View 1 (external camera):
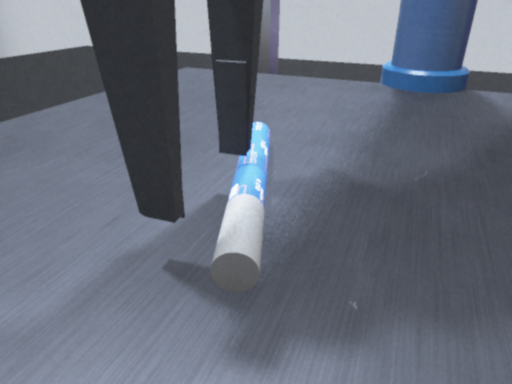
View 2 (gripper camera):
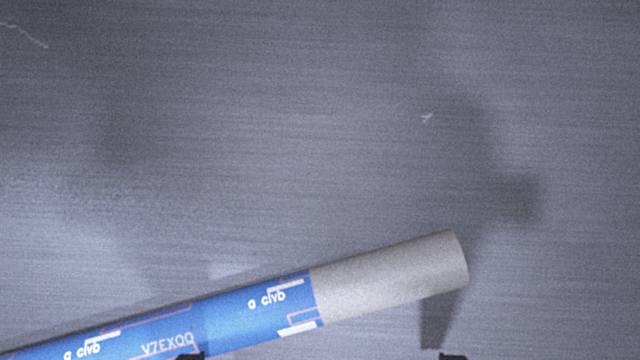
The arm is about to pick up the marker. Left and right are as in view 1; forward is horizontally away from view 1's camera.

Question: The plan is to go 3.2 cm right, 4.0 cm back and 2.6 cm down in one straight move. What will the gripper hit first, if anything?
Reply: The marker
